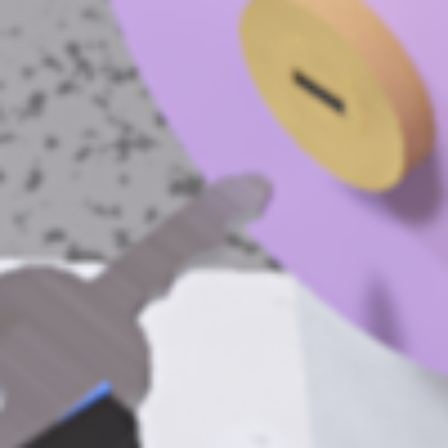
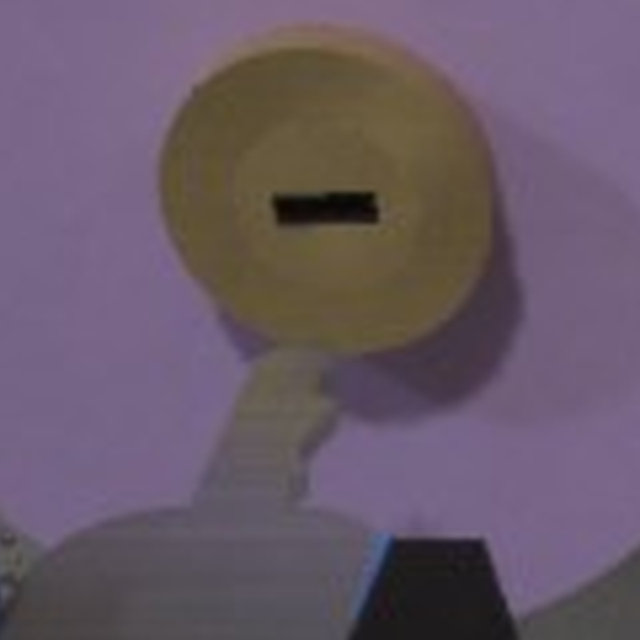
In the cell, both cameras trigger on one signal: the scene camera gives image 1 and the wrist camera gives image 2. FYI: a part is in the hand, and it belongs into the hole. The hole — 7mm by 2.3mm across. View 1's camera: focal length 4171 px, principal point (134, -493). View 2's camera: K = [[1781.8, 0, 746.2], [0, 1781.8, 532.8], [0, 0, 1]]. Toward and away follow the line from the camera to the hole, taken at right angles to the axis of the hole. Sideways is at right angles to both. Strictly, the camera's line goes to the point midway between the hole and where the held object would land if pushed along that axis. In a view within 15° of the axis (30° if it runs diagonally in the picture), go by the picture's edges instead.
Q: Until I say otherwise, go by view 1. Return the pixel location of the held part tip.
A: (266, 183)
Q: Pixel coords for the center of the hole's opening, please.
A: (319, 92)
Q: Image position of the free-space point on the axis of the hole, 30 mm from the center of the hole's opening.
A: (95, 270)
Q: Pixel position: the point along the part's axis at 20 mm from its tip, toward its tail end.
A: (116, 301)
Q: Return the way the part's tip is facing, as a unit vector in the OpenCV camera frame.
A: [0.73, -0.48, 0.49]
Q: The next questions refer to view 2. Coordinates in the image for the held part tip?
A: (315, 351)
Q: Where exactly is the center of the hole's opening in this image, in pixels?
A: (325, 208)
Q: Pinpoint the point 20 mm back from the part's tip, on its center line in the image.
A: (246, 519)
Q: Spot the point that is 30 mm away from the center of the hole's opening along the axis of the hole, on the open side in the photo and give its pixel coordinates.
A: (221, 440)
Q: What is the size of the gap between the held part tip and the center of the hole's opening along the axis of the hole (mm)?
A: 7.7 mm
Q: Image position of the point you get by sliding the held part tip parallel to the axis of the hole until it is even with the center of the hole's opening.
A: (337, 297)
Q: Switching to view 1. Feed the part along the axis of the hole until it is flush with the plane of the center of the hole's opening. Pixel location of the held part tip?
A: (322, 138)
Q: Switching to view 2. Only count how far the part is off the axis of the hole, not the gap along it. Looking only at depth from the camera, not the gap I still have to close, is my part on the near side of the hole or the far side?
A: It's on the far side.
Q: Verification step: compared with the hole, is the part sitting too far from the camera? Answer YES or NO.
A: YES
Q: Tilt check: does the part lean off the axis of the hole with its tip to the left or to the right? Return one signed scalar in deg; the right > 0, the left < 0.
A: 0
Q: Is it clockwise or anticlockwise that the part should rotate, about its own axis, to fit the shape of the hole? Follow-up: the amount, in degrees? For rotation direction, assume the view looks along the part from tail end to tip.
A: anticlockwise, 2°
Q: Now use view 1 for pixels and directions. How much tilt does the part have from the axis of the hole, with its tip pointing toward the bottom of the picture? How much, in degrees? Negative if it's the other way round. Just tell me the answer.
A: 0
